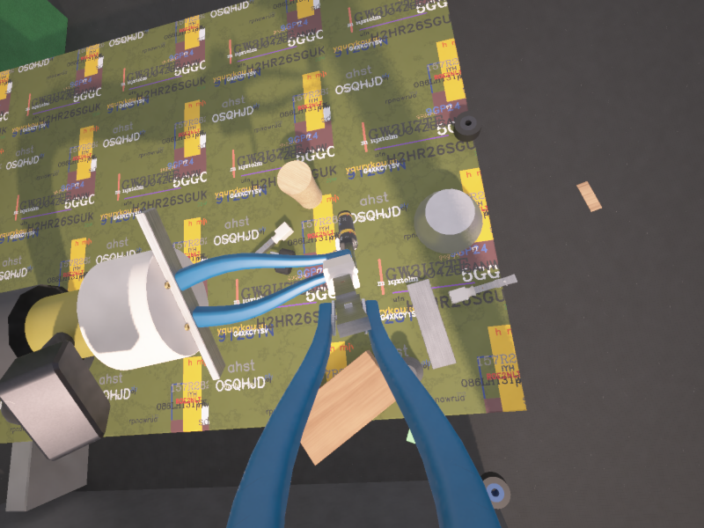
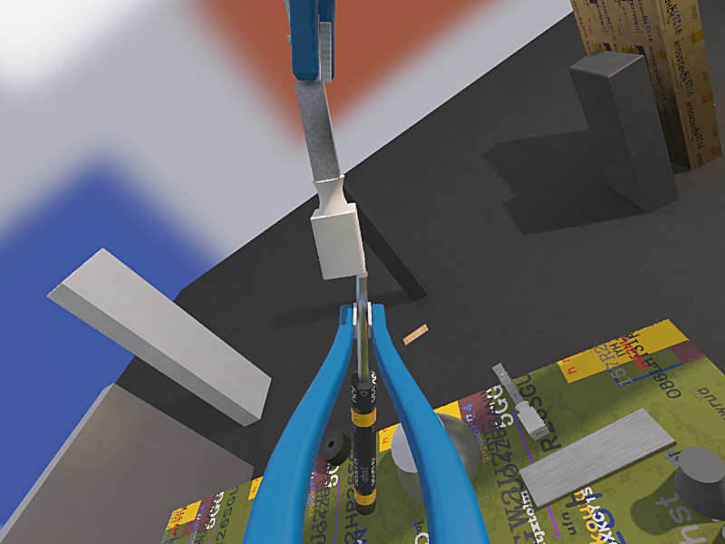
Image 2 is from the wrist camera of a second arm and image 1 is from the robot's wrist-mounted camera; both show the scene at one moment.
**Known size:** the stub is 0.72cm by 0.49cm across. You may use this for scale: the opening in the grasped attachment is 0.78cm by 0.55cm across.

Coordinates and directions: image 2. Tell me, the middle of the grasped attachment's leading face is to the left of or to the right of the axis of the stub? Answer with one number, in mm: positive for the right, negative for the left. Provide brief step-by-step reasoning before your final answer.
Leading end at x=345, y=268, stub at x=361, y=273
Gap along the axis ≈ 6.0 mm
Pushed straight on, it lands at x=345, y=282
Its miss has a component of 16.2 px to the left
Scale that way ≈ 2.43 px/mm
Offset = 16.2 / 2.43 = 6.7 mm
=> -6.7
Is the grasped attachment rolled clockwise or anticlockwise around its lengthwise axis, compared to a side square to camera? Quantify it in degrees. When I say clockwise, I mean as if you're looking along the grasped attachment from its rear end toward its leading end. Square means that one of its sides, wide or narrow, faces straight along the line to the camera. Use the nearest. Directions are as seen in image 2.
5° clockwise
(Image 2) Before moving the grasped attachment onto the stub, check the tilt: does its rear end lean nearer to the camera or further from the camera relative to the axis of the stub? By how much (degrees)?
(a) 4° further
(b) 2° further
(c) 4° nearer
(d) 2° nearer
a
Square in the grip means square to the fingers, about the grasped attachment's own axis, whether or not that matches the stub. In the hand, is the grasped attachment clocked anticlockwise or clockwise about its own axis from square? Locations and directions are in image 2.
Anticlockwise
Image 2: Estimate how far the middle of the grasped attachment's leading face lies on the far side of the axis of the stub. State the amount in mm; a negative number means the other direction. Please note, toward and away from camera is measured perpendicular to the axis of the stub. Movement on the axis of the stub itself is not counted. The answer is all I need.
-7.3
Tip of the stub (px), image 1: x=352, y=271
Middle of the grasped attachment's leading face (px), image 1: x=339, y=269
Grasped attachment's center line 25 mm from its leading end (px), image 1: x=341, y=279
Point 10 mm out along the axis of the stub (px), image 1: x=353, y=278
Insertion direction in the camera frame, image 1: [-0.05, -0.37, 0.93]
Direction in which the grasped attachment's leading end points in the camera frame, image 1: [-0.09, -0.21, 0.97]
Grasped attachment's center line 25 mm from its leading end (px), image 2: x=333, y=206
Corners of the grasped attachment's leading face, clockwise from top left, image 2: x=326, y=264, x=364, y=258, x=365, y=273, x=323, y=280
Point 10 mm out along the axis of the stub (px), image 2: x=361, y=251
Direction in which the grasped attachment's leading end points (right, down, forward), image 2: [0.16, 0.92, 0.36]
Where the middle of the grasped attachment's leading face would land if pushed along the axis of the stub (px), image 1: x=339, y=265
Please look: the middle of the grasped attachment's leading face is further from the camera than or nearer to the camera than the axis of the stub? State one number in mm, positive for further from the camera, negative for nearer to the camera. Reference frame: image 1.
-5.4
